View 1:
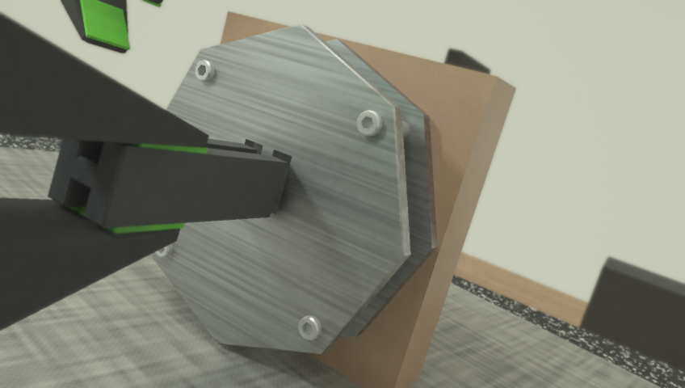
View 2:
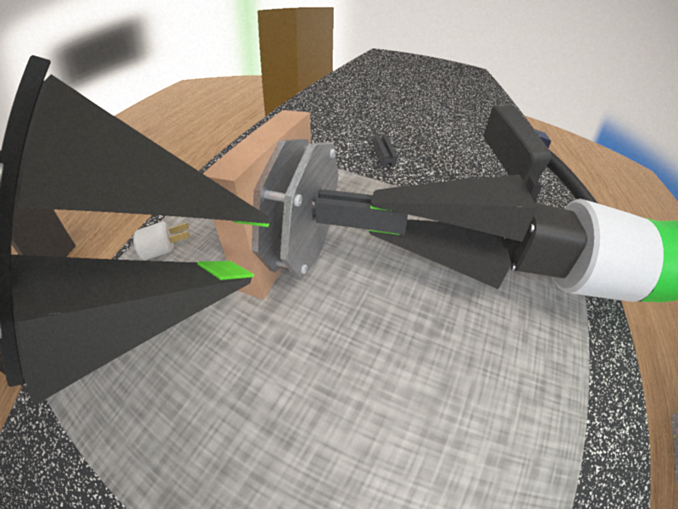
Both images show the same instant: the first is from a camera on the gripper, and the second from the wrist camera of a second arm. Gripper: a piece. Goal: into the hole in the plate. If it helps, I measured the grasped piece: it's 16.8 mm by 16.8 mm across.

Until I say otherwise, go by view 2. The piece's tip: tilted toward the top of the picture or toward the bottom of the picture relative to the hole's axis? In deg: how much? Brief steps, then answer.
Tip at (318, 205)
50 mm back along its center line: (391, 214)
If it were straight, that would be at (390, 221)
The difference has a component of 6.7 px toward the top of the picture
At about 1.51 px/mm, that's 6.7 / 1.51 = 4.4 mm
Its back end leans asin(4.4 / 50) = 5° that way, so its tip points toward the bottom of the picture
So: Down, 5°
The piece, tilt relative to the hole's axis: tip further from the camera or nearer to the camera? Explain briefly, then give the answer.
If it were straight, the piece would be seen about 73° from end-on
It's seen about 75° from end-on
Its back end leans 75 - 73 = 2° further from the camera, so its tip points nearer to the camera
So: Nearer
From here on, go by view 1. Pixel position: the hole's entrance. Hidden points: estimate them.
(260, 176)
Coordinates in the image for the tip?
(256, 179)
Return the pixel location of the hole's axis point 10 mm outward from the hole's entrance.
(238, 175)
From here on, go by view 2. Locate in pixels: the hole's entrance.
(316, 203)
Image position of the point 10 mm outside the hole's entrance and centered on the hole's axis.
(330, 206)
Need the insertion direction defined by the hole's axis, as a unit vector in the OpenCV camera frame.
[-0.95, -0.23, 0.19]
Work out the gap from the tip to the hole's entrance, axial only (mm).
1.2 mm
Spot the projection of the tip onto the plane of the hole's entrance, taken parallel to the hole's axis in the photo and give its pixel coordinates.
(316, 205)
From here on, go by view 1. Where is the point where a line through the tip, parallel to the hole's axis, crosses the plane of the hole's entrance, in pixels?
(259, 179)
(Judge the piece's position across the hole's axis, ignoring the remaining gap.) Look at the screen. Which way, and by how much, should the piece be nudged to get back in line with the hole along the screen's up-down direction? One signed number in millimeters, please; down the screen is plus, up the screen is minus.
-1.1 mm
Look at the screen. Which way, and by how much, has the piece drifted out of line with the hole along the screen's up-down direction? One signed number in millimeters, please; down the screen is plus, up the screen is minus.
+1.1 mm
